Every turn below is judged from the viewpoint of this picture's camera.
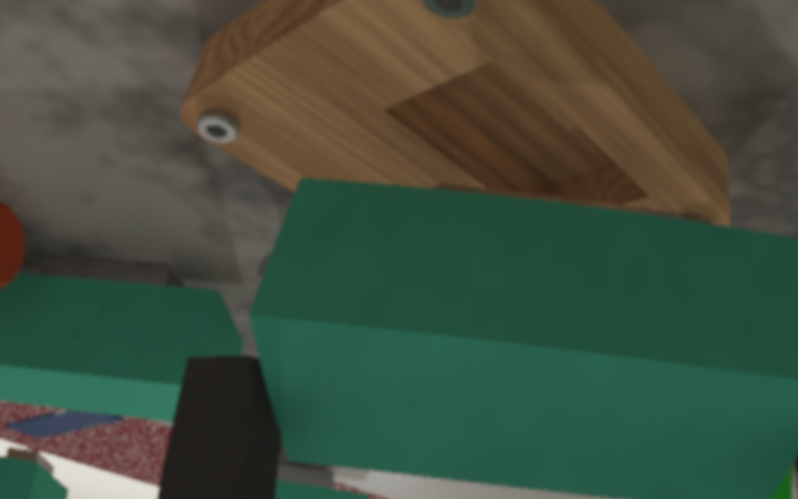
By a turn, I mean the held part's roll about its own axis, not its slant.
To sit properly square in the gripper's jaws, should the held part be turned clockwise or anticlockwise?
Anticlockwise
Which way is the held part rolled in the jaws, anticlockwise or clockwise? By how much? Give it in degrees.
5.0 degrees clockwise
